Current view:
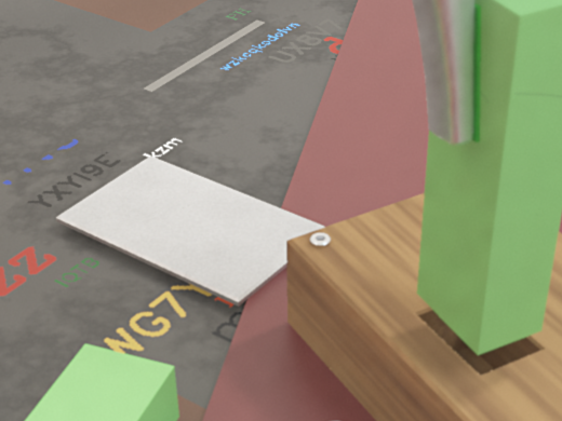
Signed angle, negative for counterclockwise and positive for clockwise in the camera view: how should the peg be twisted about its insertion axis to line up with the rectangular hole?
-2°
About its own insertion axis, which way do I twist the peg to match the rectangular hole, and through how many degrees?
Counterclockwise, through 2 degrees.
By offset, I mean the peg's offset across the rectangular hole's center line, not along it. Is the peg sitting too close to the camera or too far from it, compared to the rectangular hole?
Too close
